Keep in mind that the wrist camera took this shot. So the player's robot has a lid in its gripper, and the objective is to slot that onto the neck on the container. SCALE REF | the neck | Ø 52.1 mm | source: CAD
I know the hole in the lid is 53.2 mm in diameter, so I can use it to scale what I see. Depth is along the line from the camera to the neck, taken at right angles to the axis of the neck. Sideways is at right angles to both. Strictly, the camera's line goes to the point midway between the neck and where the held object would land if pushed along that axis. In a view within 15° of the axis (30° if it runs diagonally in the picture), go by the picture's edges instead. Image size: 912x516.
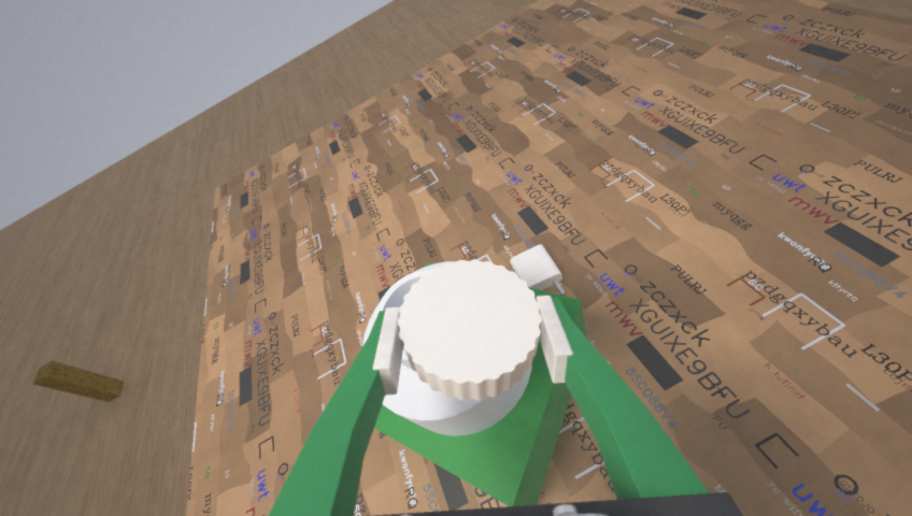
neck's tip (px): [417, 310]
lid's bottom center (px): [470, 334]
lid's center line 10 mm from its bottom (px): [469, 322]
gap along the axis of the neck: 10.5 mm
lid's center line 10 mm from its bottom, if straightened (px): [463, 325]
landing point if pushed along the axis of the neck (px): [477, 343]

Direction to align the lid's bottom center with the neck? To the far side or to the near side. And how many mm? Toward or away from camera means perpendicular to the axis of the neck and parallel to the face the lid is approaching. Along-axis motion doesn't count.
37.1 mm to the far side

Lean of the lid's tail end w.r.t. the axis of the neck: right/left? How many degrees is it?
15 deg right

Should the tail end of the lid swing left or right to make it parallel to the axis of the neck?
left
